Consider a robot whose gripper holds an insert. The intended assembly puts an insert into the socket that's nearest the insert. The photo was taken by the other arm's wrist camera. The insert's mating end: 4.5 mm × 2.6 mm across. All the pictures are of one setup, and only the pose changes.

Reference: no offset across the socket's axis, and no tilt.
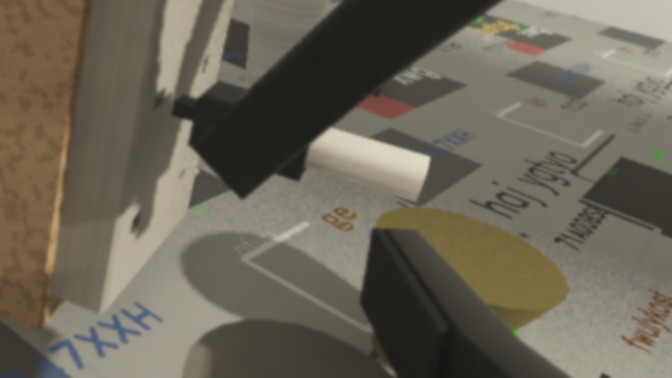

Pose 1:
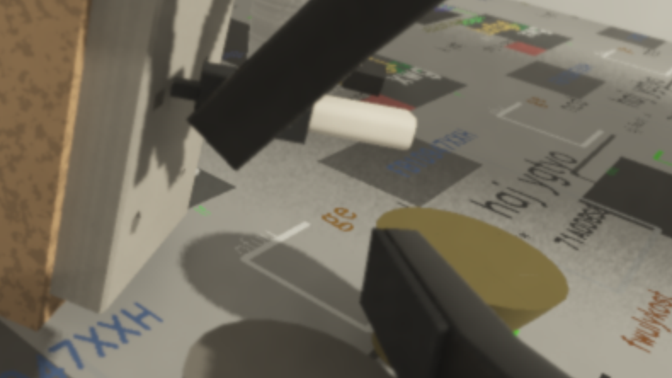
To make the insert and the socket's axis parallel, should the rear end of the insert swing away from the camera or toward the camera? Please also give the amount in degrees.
Toward, 16°

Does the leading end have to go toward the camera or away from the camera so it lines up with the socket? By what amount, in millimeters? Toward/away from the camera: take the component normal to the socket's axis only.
Toward, 2 mm

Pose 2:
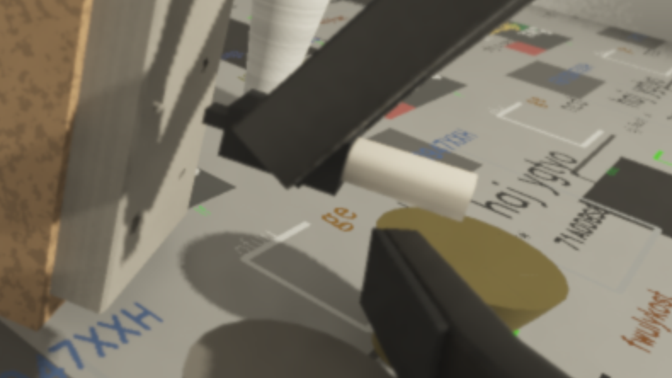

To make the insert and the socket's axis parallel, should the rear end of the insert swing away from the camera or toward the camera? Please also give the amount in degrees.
Away, 3°

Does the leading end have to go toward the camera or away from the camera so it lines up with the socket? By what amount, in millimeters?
Away, 4 mm

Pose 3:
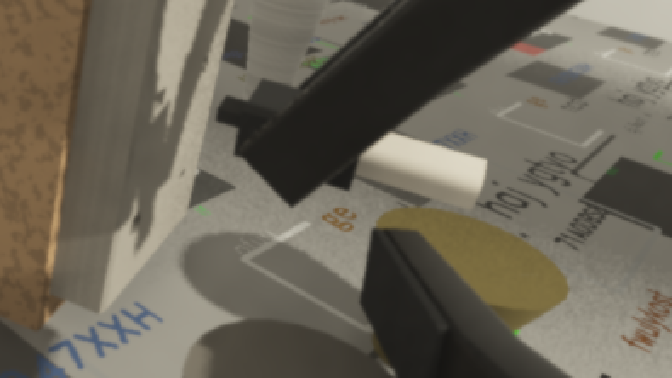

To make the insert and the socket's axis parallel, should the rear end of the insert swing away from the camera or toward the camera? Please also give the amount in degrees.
0°

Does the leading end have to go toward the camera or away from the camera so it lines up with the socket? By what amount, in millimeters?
Away, 1 mm

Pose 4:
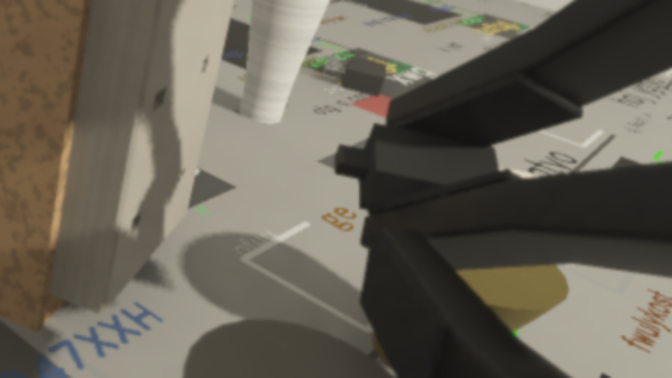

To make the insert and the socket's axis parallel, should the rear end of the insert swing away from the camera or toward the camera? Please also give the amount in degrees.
Toward, 13°

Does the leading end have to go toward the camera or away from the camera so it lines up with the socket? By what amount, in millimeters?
Toward, 1 mm

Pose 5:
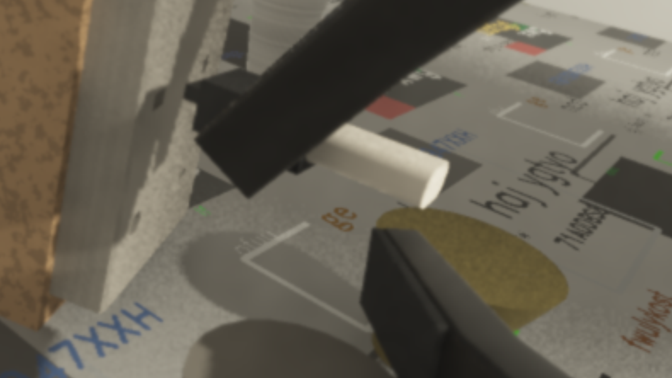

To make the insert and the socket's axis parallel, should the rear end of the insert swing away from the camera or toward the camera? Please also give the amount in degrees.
Away, 15°

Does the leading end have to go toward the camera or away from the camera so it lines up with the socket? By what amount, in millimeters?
Away, 3 mm
